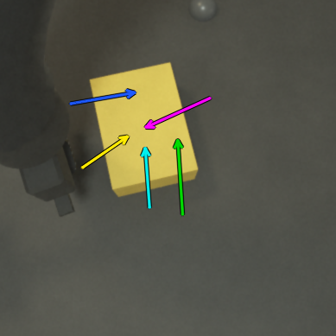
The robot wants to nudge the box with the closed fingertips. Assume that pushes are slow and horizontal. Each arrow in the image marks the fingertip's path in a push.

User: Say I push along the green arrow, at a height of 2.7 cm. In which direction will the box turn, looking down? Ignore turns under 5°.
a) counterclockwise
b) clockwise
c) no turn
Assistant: a
